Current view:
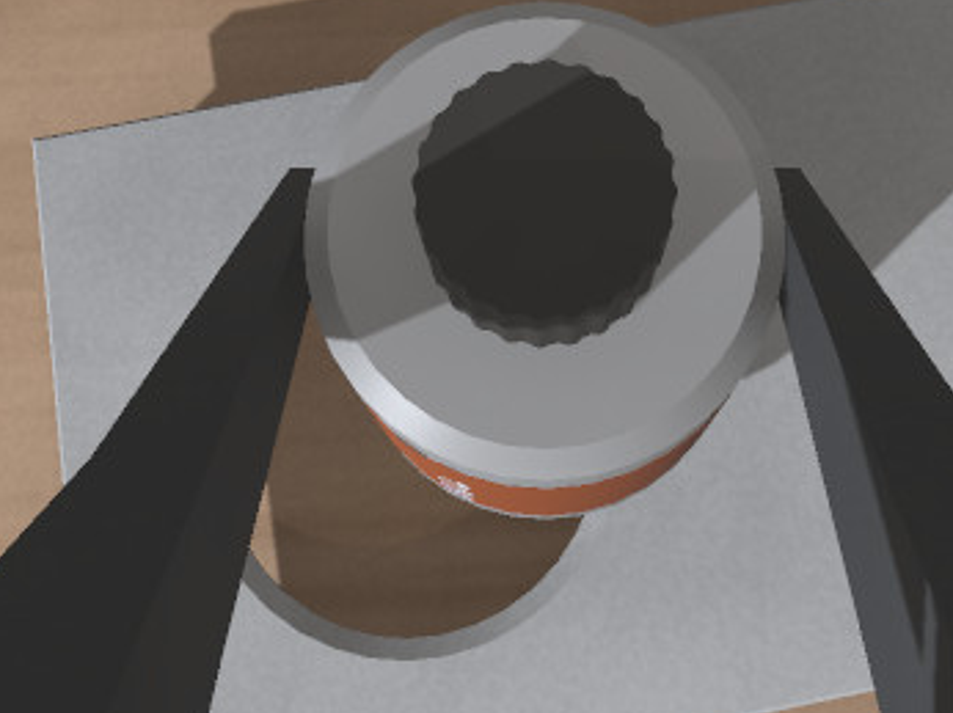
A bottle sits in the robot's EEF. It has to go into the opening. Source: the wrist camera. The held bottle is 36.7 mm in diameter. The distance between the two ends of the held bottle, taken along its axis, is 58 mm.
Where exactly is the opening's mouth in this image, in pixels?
(409, 433)
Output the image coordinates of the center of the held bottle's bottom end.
(544, 324)
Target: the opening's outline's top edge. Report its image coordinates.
(414, 244)
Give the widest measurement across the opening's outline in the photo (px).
395
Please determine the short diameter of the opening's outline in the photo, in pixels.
377
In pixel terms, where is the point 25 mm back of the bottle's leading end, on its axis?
(544, 276)
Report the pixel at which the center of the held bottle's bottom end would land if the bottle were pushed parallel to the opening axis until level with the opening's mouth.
(544, 337)
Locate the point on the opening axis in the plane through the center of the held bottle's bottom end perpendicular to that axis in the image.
(403, 424)
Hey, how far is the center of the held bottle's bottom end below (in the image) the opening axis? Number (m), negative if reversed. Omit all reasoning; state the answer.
-0.0095
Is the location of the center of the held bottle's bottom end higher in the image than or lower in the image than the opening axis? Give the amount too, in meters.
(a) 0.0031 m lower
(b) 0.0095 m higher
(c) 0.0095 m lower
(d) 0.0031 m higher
b
